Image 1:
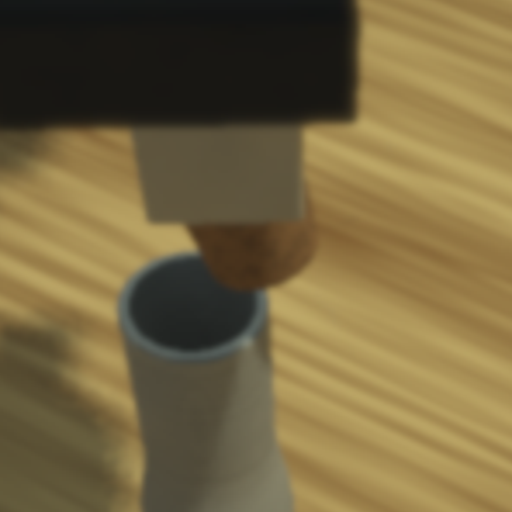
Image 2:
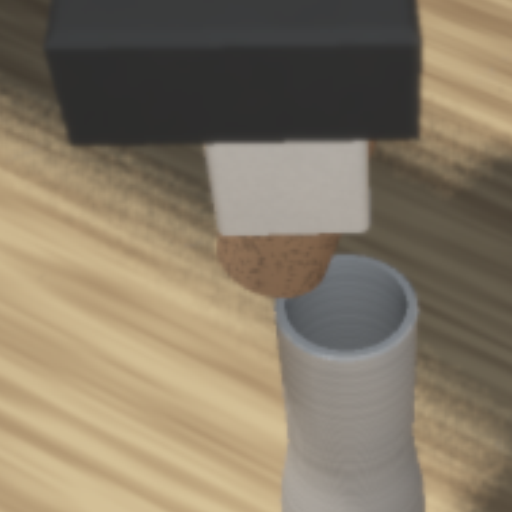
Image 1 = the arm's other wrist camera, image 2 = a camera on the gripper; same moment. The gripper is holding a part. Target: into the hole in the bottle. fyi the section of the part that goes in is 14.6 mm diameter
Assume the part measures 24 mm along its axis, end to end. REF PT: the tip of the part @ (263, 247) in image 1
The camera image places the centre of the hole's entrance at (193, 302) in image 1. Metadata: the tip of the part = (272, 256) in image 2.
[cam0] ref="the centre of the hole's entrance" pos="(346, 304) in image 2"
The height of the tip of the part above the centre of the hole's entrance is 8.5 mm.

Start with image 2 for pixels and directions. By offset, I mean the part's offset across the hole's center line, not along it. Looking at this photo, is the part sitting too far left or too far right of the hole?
It's sitting too far left.
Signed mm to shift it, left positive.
-8 mm
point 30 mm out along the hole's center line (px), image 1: (167, 89)
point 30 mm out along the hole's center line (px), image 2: (338, 101)
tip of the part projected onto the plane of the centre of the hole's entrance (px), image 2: (277, 306)
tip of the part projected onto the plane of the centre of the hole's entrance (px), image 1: (265, 300)
